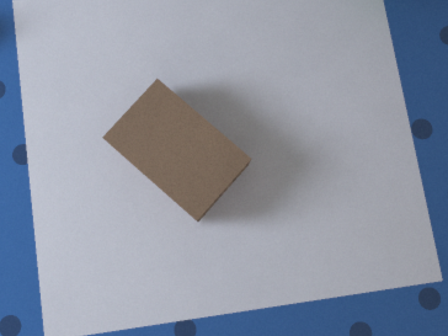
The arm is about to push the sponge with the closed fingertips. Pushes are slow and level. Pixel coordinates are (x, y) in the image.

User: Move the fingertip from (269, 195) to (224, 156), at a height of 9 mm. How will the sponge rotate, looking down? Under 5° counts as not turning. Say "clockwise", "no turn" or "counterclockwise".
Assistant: counterclockwise
